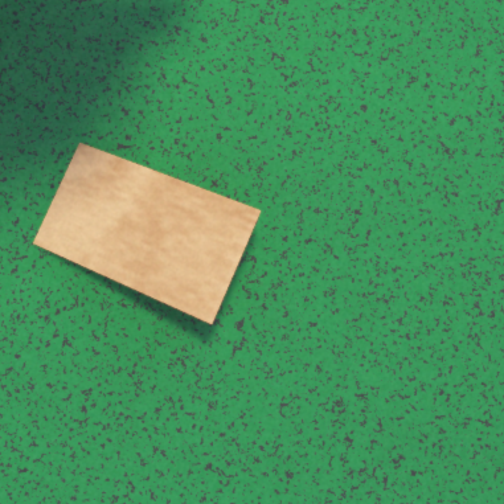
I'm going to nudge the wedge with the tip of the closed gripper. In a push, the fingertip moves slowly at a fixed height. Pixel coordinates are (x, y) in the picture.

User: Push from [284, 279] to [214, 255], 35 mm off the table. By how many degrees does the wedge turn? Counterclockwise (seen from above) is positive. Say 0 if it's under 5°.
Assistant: 0
